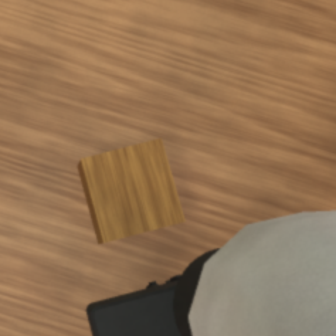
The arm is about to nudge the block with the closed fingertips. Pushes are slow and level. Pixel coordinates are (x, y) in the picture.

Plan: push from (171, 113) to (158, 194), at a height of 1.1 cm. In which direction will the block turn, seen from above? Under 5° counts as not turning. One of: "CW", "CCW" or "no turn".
CW
